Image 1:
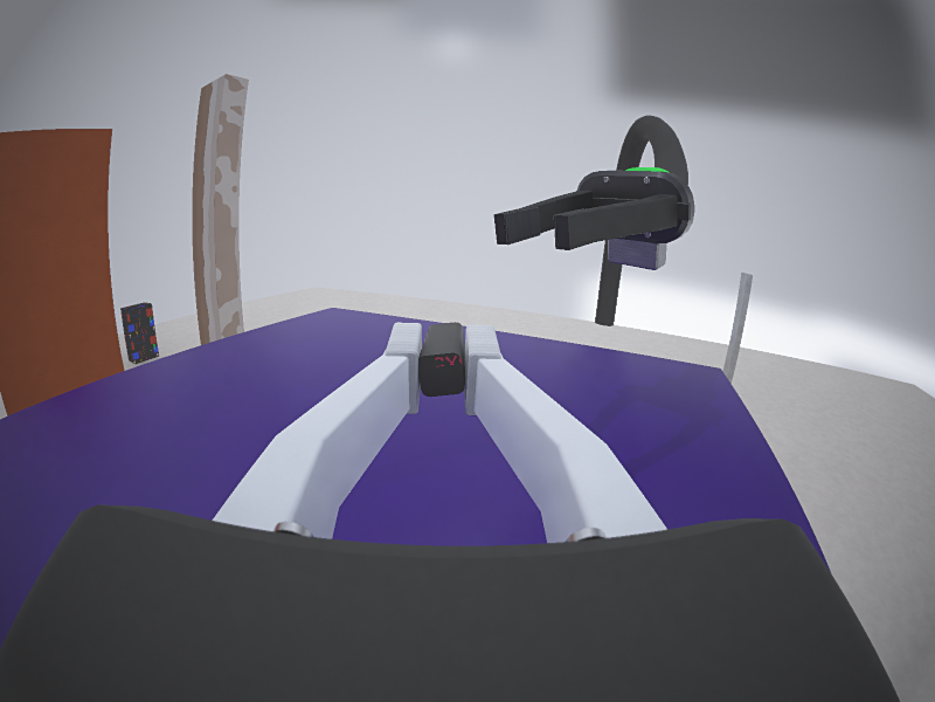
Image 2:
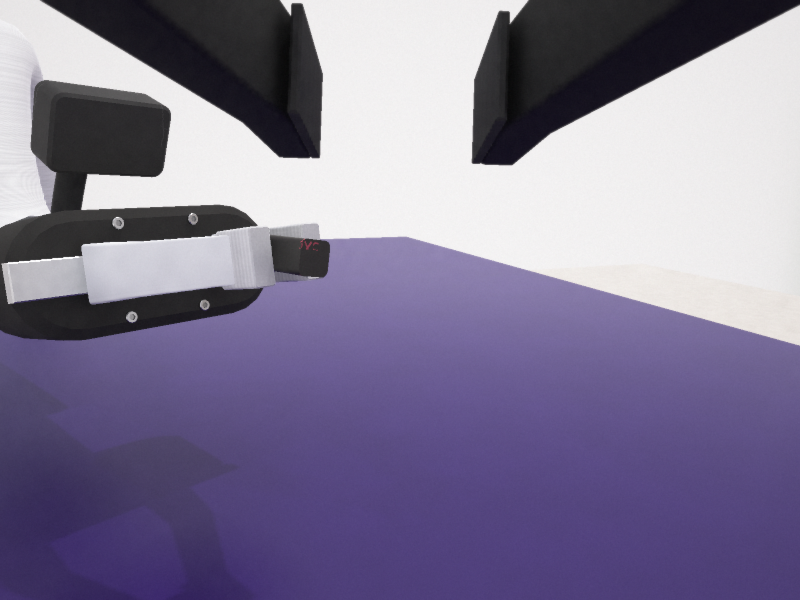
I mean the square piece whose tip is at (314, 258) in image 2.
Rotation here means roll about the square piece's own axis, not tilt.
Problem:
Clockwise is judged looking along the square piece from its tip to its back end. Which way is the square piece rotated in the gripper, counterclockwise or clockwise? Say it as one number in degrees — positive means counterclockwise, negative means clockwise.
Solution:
-9
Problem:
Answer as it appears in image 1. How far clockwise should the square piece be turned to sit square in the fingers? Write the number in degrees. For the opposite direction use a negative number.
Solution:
9
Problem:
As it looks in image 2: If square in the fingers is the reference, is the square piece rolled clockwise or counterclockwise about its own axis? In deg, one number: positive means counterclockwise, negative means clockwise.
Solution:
-9
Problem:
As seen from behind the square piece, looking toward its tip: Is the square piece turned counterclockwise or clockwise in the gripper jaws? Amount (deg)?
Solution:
9 deg counterclockwise
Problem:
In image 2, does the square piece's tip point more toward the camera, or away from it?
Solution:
toward
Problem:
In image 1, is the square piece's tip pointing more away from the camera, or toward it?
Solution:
away
